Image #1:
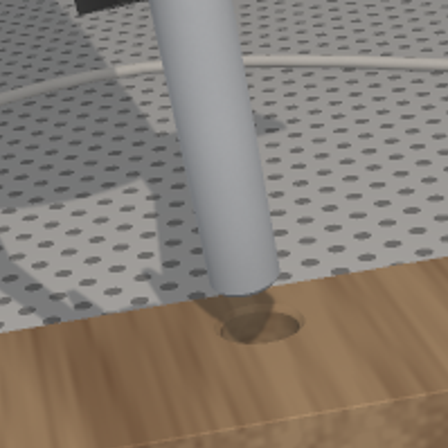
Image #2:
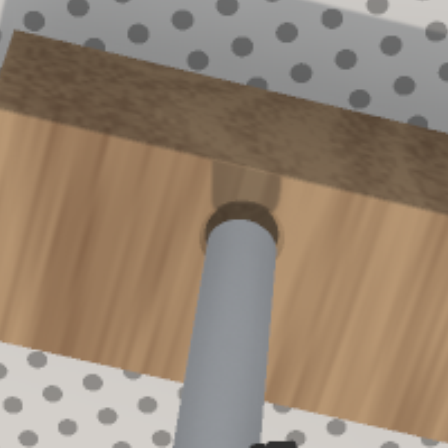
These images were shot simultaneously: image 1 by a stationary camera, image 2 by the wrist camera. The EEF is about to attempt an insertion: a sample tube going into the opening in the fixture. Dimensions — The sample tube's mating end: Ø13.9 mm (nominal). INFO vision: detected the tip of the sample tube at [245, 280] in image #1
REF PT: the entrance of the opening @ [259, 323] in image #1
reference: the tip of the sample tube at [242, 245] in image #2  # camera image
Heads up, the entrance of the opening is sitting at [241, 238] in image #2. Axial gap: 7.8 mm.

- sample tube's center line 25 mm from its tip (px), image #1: [222, 162]
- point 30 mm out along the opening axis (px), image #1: [247, 174]
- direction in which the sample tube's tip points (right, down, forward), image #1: [0.22, 0.74, 0.64]
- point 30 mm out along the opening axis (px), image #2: [250, 340]
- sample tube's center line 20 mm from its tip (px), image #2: [232, 318]
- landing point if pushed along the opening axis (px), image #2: [240, 221]
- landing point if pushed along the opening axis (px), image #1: [248, 316]

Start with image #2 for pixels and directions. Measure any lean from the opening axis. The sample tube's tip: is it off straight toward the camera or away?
Toward, by 2.9°.

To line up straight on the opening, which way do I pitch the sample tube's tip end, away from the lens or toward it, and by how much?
Away from the lens, 2.9°

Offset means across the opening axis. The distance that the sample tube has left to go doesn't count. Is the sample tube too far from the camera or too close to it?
Too close to the camera, by 4 mm.

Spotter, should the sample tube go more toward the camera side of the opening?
No

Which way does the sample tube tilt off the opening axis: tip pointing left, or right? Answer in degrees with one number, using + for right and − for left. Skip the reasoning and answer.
8.0

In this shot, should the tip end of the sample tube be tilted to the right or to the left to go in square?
It should be tilted to the left.

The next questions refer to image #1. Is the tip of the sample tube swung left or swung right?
It's swung right.

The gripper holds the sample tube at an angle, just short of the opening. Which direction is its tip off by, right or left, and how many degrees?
Right, 5.6 degrees
